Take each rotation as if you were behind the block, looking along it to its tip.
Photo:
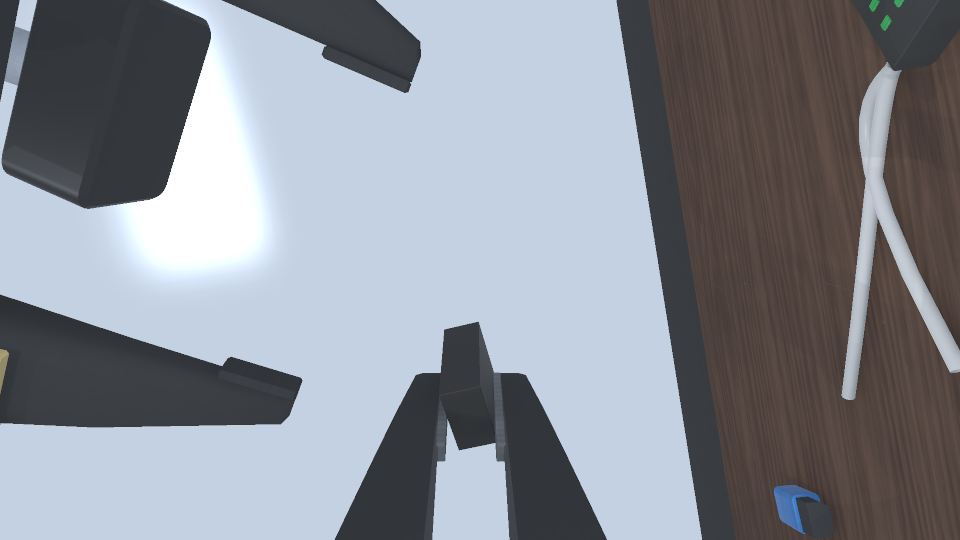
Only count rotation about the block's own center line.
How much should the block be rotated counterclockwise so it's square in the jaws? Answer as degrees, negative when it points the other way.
-15
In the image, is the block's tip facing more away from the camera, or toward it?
Away
